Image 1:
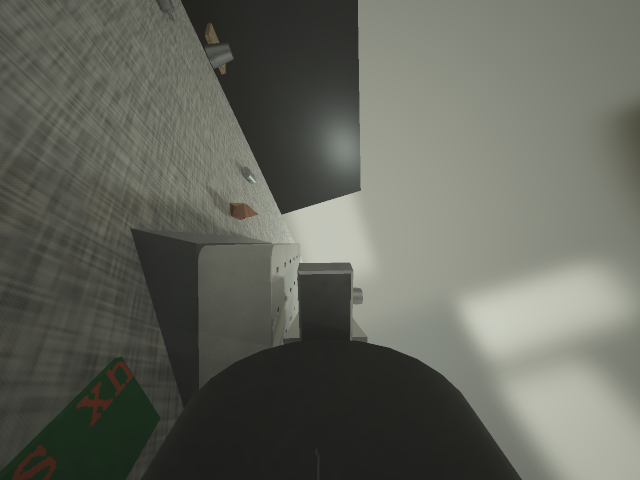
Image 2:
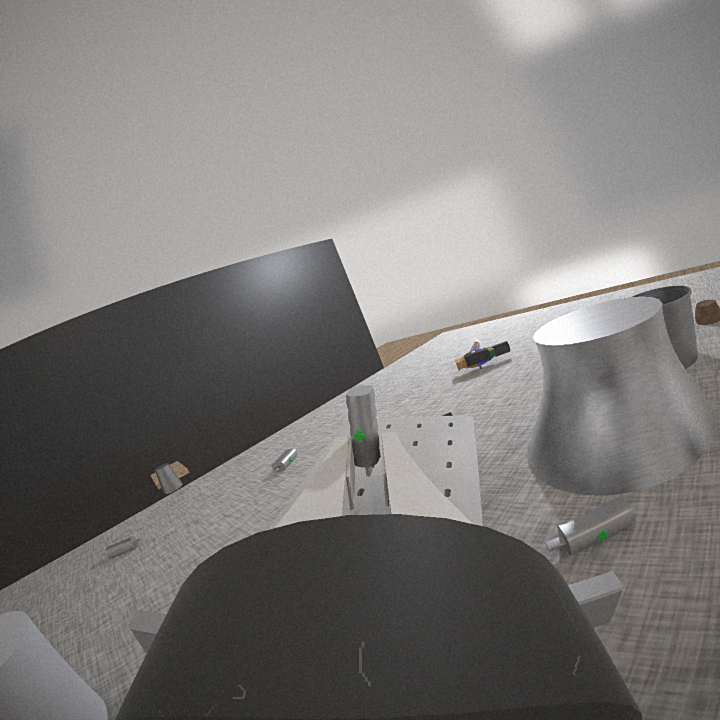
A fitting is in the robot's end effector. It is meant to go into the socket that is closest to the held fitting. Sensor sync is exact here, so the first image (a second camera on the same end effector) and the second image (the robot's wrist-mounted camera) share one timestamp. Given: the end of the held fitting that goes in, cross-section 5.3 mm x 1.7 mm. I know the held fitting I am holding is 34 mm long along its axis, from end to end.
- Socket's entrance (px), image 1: [290, 289]
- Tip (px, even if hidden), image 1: [304, 296]
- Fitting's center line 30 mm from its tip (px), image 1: [353, 295]
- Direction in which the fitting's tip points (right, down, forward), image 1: [-1.00, 0.01, 0.00]
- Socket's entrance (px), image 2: [360, 492]
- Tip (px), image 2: [369, 473]
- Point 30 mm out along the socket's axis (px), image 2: [352, 424]
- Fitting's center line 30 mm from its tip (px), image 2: [361, 401]
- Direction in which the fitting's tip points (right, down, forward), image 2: [0.10, 0.97, 0.22]
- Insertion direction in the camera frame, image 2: [0.10, 0.97, 0.22]
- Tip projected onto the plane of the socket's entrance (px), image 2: [371, 492]
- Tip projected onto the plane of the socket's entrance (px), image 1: [290, 296]

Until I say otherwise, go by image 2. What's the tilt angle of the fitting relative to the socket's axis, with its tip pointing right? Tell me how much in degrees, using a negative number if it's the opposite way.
0

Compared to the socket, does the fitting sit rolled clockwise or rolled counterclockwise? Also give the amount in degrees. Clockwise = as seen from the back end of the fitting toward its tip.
Unclear from this view: somewhere between 9° clockwise and 26° counterclockwise. I'd look again from closer, or from another side.

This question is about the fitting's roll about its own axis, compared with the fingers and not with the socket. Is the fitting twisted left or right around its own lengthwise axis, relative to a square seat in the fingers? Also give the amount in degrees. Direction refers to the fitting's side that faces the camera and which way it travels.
Unclear from this view: probably between 24° left and 11° right. A closer look or another angle would help.

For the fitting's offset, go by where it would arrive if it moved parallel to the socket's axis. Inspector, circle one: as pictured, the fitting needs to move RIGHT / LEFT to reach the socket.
Left

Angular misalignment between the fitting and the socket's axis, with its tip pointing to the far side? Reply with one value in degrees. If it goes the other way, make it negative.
0
